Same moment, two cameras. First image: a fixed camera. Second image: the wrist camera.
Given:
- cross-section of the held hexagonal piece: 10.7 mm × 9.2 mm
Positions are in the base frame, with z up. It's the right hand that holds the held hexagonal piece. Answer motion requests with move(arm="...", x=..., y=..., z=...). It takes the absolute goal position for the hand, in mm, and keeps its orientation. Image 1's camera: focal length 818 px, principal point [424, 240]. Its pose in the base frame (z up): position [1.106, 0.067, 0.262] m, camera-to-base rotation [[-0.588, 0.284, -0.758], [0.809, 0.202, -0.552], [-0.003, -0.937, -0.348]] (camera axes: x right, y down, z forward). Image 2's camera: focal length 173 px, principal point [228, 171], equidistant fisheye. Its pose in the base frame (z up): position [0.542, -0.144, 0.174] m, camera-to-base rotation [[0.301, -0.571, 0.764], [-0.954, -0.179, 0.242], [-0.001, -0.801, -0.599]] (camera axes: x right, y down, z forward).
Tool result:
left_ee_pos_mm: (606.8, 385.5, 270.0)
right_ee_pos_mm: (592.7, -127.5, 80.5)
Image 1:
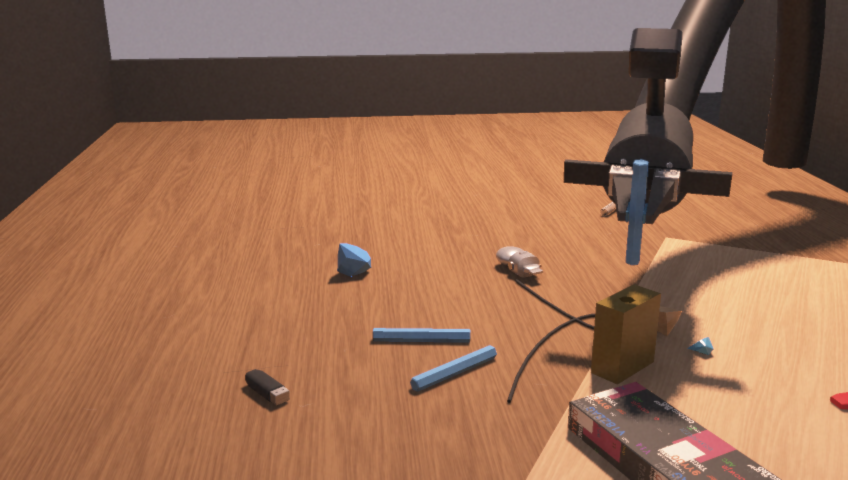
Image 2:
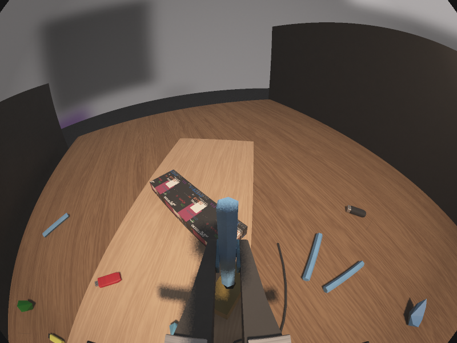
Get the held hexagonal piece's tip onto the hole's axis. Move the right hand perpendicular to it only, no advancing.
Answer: move(arm="right", x=598.5, y=-126.6, z=80.5)
